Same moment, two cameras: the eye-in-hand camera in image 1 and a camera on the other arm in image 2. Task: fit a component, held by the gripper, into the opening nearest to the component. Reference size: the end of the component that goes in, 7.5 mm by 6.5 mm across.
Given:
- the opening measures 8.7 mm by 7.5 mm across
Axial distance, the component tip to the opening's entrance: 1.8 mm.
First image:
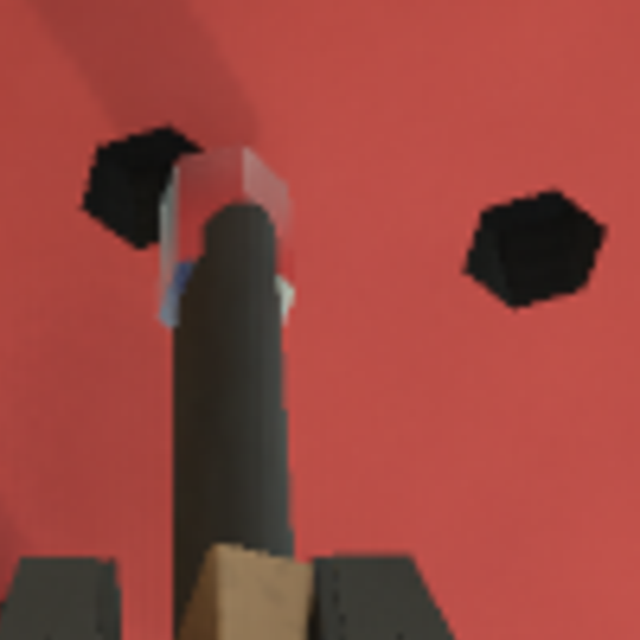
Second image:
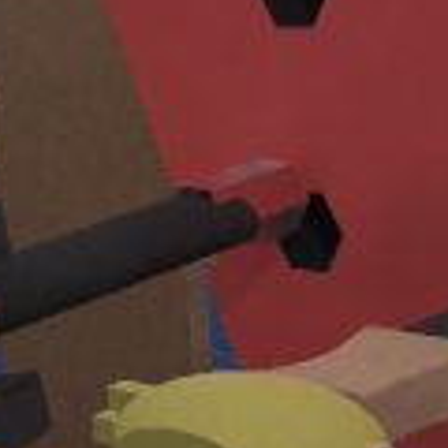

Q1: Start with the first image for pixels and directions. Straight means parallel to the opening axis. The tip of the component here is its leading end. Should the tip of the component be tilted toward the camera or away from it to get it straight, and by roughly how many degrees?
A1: Toward the camera, 2°
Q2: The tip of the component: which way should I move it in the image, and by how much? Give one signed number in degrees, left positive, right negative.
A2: 3°
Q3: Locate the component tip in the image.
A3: (223, 196)
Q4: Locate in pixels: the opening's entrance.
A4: (152, 188)
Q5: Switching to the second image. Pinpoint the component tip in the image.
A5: (280, 194)
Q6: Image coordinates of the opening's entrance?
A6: (306, 231)
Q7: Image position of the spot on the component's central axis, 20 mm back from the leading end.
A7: (124, 250)
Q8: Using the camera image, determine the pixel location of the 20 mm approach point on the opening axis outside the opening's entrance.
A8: (156, 278)
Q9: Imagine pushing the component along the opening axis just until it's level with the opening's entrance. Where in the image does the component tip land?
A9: (293, 190)
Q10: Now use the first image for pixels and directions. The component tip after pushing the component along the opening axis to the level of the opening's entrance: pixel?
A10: (221, 179)
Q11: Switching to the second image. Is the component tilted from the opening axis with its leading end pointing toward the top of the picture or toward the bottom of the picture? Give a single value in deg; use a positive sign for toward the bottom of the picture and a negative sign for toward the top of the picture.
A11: -2
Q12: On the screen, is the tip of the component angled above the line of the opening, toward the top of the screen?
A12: Yes
